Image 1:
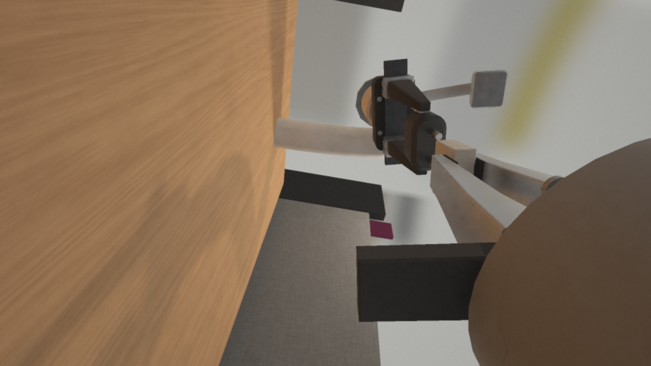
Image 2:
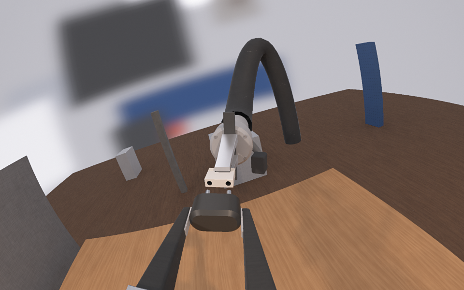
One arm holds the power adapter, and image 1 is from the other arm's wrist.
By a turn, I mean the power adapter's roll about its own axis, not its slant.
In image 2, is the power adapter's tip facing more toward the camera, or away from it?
away

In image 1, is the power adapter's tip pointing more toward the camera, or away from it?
toward
